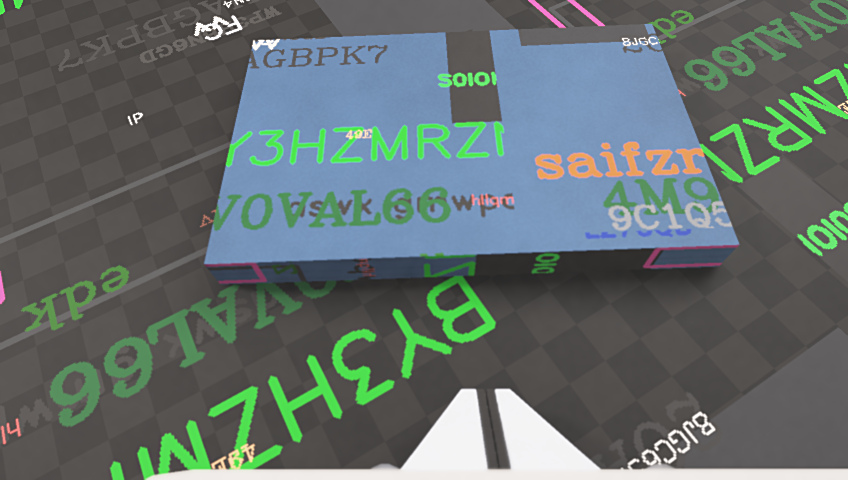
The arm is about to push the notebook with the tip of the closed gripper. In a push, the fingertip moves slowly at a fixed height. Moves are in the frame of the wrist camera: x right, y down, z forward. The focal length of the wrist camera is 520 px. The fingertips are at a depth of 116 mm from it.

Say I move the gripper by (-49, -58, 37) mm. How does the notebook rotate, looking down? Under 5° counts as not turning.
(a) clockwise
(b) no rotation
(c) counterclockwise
a

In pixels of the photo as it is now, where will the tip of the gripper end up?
(304, 166)

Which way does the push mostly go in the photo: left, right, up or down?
up

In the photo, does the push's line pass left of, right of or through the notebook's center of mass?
Left of it
